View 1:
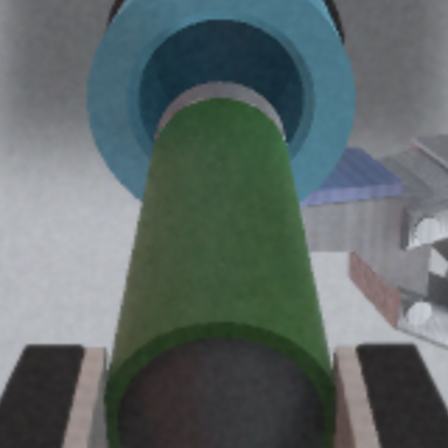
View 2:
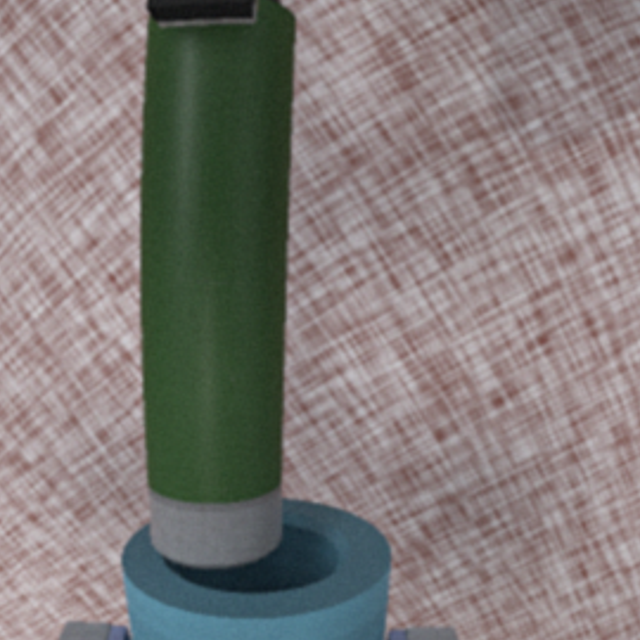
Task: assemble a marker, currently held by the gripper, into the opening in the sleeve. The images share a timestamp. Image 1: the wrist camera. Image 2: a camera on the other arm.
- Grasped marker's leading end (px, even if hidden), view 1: [220, 142]
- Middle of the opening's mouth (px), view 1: [220, 103]
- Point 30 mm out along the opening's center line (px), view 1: [215, 187]
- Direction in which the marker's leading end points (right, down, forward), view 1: [-0.03, -0.41, 0.91]
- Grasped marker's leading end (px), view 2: [216, 541]
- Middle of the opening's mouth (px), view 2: [256, 546]
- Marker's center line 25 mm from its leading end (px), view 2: [213, 351]
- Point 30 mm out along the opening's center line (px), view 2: [252, 314]
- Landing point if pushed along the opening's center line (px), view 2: [216, 545]
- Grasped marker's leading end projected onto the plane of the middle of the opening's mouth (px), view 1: [220, 140]
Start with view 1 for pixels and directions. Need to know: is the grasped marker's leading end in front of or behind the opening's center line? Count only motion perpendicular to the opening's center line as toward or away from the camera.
Behind
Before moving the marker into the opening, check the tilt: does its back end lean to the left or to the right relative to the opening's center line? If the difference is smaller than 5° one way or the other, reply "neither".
neither
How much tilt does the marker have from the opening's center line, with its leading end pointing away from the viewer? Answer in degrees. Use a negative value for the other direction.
1
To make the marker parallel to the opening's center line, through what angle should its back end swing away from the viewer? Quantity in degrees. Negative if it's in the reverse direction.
1
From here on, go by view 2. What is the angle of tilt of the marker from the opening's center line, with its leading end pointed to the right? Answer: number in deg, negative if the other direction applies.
-1
